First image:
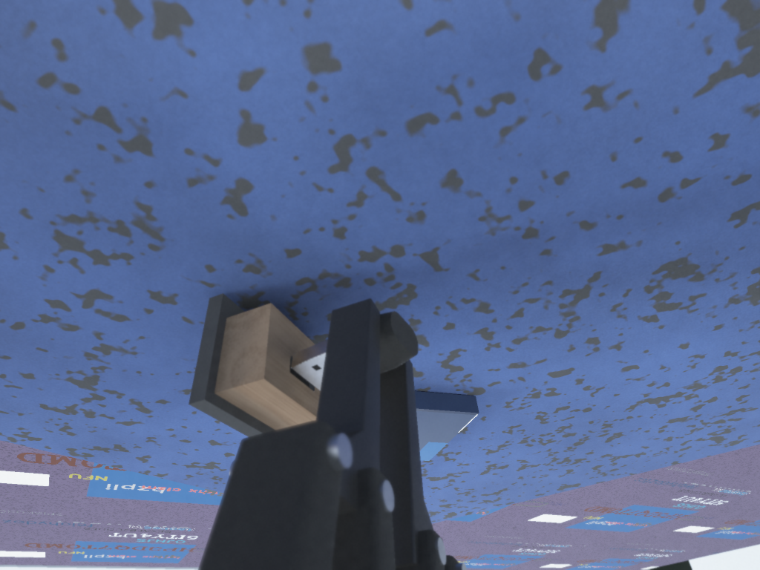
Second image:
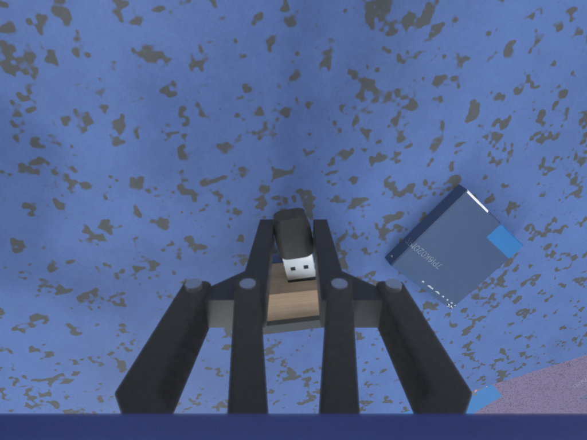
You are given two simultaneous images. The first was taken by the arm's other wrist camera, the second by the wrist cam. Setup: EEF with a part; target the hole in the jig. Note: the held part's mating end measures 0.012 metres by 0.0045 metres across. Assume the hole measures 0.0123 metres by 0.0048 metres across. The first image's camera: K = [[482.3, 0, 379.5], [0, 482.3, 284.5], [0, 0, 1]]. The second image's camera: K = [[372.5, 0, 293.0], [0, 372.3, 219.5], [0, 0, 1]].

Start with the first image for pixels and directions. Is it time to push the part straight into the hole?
No. Swing the part's back end 5° toward the bottom of the picture and 9° to the far side, pivoting on its tip. Turn it 9° counterclockwise, as seen from its back end. Then slide it straight in.
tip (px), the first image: (306, 372)
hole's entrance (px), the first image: (302, 374)
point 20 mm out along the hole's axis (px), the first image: (373, 354)
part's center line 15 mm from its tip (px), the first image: (354, 353)
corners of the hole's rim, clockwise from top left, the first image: (290, 355), (314, 375), (314, 392), (289, 372)
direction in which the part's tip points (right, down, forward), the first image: [-0.83, 0.38, 0.40]
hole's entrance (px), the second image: (301, 277)
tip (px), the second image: (301, 275)
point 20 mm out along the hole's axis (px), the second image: (302, 236)
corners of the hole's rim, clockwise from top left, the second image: (286, 275), (314, 273), (317, 279), (287, 282)
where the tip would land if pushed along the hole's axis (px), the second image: (301, 277)
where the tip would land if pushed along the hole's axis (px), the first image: (302, 374)
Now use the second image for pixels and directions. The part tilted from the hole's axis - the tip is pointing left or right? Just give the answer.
right
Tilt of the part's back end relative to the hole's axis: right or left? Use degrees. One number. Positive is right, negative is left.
-10
